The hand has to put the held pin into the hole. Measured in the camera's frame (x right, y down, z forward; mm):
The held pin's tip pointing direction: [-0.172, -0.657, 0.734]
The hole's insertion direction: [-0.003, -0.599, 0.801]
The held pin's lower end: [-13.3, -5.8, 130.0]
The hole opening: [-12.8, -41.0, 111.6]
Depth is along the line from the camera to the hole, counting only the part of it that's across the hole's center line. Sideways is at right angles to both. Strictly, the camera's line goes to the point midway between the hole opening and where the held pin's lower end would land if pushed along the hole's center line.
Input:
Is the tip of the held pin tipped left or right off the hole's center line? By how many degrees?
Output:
left, 11°

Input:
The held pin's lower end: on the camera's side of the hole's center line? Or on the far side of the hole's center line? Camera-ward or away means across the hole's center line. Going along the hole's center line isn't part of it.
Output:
far side

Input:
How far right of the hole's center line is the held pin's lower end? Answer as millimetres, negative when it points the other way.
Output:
8.6

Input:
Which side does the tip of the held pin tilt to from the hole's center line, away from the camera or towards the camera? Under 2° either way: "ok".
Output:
towards
